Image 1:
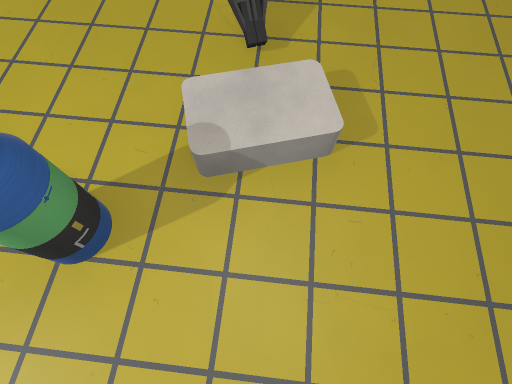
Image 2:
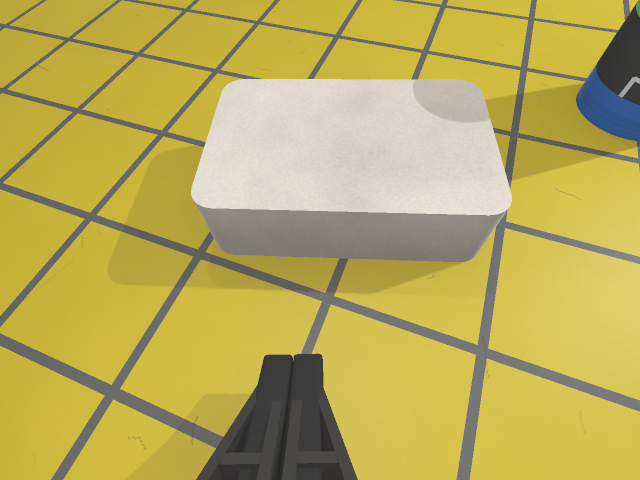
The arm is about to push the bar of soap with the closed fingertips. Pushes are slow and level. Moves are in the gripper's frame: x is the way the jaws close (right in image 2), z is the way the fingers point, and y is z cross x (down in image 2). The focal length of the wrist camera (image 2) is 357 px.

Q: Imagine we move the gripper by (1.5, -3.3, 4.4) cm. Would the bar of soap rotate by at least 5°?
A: No
